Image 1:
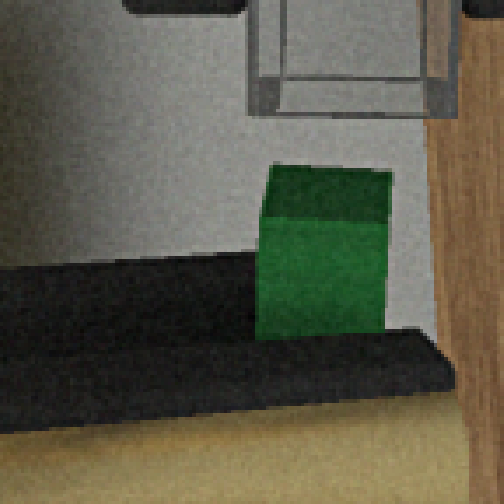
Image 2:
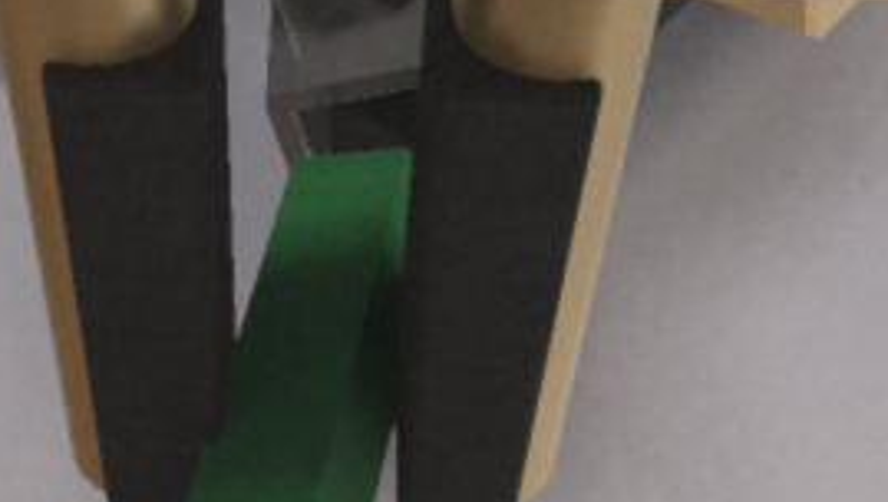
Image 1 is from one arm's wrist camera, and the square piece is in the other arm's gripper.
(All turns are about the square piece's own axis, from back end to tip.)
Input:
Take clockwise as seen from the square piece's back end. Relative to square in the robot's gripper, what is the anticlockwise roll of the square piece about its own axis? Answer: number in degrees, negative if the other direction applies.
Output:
19
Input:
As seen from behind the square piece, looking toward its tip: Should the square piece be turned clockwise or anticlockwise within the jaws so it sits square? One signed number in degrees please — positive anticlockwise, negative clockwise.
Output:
-19
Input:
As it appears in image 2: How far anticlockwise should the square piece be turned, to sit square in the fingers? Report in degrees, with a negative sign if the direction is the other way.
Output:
-19
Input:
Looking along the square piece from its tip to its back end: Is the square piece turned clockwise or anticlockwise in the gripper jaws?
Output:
clockwise
